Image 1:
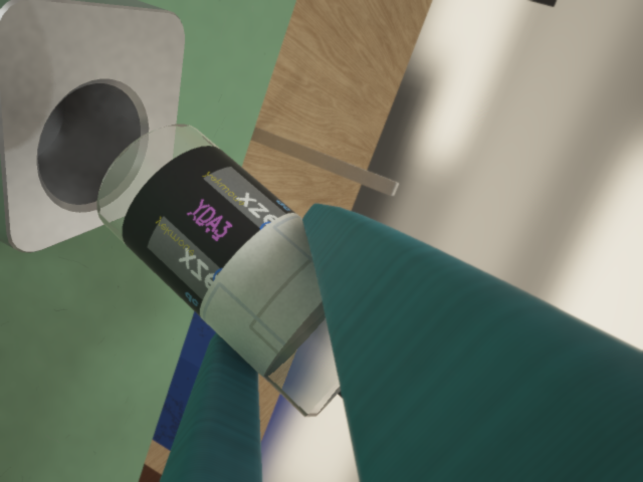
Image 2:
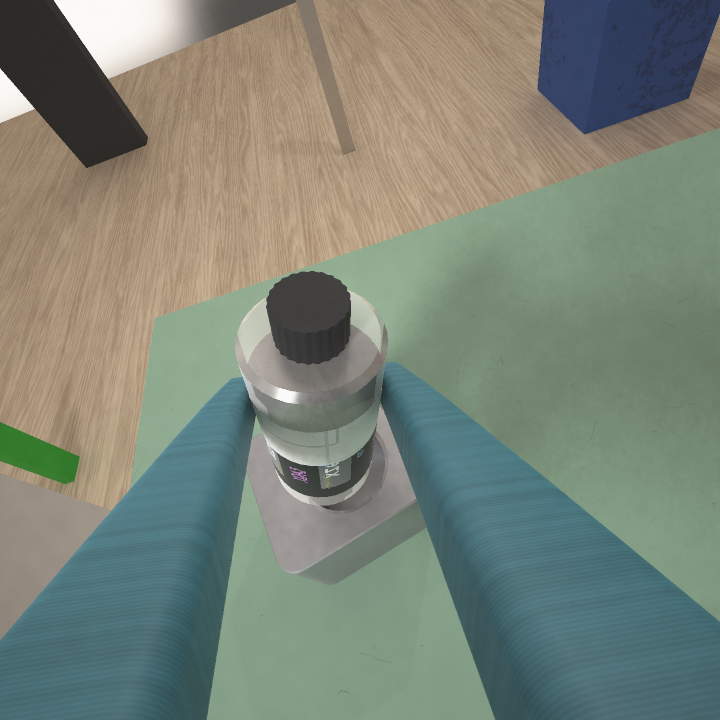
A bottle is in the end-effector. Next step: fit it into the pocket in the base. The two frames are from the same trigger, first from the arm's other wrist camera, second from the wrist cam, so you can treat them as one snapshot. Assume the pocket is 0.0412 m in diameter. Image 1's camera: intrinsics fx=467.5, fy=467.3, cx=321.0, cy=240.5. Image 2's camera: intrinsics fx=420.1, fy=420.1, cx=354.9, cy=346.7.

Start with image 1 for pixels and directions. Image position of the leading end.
(150,174)

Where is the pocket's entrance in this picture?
(99,148)

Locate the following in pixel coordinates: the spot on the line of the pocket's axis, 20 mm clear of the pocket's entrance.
(148,170)

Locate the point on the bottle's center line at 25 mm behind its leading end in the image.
(209,227)

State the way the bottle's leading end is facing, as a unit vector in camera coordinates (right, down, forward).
[-0.75, -0.64, 0.20]

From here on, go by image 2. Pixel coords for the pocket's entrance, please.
(341,463)

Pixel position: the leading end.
(323,458)

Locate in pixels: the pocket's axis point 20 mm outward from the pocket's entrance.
(327,448)

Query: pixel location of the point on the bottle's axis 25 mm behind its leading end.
(321,431)

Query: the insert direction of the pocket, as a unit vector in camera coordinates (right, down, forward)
[0.26, 0.55, 0.80]

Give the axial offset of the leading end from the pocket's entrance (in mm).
26.2 mm

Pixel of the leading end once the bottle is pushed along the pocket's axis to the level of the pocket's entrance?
(342,477)

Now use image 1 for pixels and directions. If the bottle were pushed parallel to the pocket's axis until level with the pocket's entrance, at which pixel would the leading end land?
(84,145)

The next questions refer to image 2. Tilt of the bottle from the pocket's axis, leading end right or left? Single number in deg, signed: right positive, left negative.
-16

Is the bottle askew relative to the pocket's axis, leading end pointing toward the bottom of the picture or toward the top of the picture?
down

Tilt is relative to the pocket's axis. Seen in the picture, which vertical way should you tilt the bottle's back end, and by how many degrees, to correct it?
Down, 2°

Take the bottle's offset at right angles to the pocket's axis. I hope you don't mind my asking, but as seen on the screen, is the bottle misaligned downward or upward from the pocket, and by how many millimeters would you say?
Downward, 6.5 mm

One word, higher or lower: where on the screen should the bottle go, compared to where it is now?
higher
